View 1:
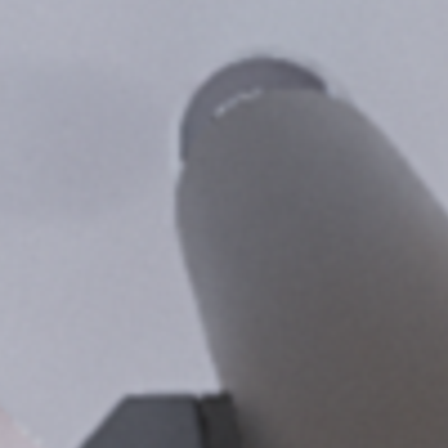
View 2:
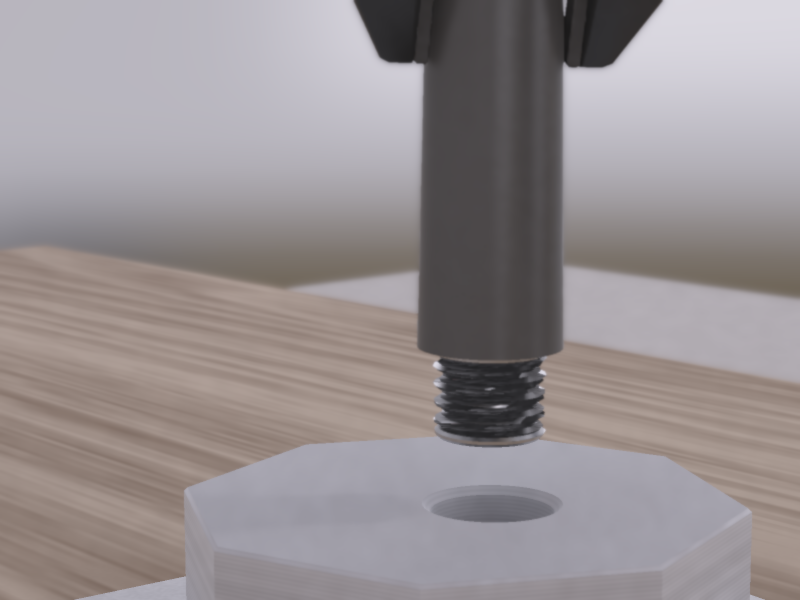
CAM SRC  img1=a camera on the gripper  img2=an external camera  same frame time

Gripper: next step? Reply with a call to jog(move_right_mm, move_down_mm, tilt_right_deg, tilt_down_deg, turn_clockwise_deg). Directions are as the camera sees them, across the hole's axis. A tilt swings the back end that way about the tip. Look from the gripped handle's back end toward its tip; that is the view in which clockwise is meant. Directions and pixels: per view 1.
jog(0.5, 0.0, 0, 0, 0)
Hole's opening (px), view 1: x=266, y=146
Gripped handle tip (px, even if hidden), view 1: x=273, y=171
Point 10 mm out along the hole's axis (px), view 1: x=279, y=172
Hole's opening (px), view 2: x=492, y=503
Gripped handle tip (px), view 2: x=489, y=434
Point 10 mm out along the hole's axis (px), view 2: x=492, y=434
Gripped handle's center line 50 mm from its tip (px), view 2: x=493, y=77
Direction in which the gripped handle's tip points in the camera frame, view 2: [0.00, 0.99, 0.16]
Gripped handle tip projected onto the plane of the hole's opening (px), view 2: x=488, y=503
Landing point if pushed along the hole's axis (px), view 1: x=261, y=146
